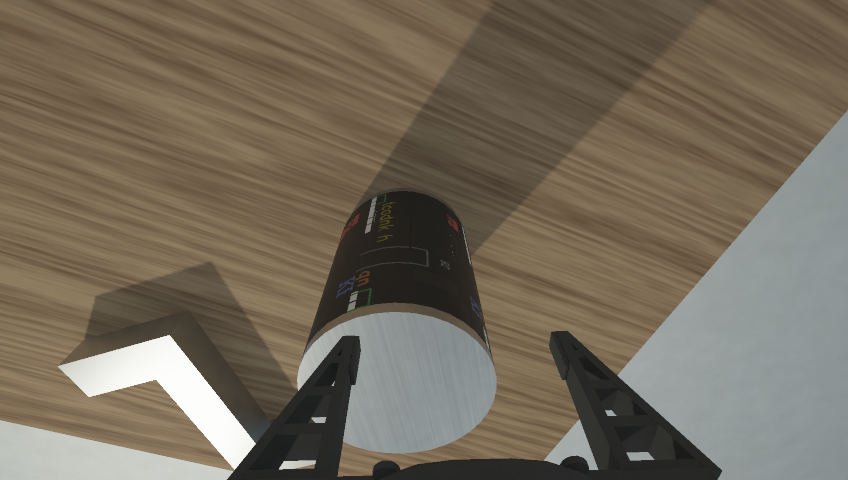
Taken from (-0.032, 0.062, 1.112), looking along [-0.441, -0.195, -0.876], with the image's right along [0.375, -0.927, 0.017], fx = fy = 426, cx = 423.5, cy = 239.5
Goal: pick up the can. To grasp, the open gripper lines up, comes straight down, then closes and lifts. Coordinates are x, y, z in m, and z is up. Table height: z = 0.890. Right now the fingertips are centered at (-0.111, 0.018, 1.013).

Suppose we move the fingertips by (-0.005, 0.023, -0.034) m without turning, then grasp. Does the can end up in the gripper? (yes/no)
no

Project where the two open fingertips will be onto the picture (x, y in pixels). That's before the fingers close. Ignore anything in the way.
(308, 271) and (464, 268)

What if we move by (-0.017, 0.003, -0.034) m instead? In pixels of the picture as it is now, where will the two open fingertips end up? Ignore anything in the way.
(350, 311) and (497, 308)

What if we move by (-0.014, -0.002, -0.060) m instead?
(370, 274) and (500, 271)
